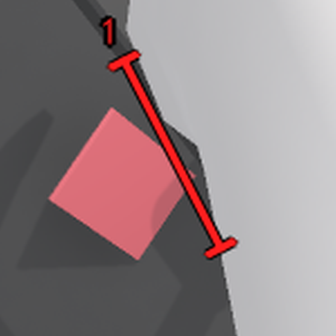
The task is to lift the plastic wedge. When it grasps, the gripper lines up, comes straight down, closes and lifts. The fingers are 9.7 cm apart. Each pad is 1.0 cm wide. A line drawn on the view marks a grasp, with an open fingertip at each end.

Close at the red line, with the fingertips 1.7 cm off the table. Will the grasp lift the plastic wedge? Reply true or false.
false
